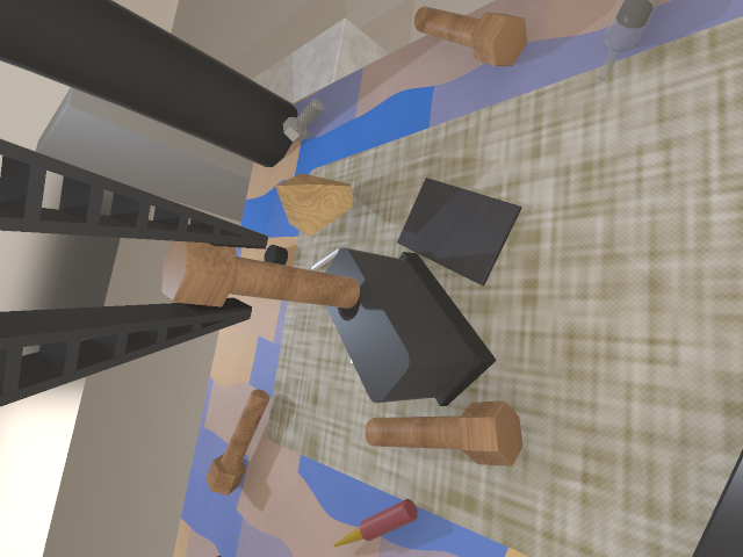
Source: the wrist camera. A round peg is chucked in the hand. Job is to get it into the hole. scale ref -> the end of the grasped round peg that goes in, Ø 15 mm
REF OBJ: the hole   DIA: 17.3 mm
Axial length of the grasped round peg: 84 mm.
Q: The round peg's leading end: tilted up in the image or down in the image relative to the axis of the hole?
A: down
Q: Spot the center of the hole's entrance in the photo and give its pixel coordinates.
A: (348, 301)
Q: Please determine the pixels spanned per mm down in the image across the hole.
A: 2.0
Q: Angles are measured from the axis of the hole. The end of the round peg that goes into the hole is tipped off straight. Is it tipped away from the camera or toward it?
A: away
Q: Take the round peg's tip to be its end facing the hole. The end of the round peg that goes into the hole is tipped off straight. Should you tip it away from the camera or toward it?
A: toward
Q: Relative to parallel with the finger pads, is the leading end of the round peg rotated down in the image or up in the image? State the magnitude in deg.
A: 4° down
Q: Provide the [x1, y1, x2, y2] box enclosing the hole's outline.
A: [338, 284, 359, 318]
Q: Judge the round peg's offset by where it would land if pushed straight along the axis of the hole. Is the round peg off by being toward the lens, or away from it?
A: Toward the lens, 7 mm.
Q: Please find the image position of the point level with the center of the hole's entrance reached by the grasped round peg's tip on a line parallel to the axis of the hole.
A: (357, 294)
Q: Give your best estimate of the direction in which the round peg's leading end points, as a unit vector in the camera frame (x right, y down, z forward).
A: [0.71, 0.14, 0.69]
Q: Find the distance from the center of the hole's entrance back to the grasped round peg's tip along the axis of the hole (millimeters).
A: 4
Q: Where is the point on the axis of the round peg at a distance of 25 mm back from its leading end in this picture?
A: (309, 286)
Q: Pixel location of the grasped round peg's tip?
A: (351, 293)
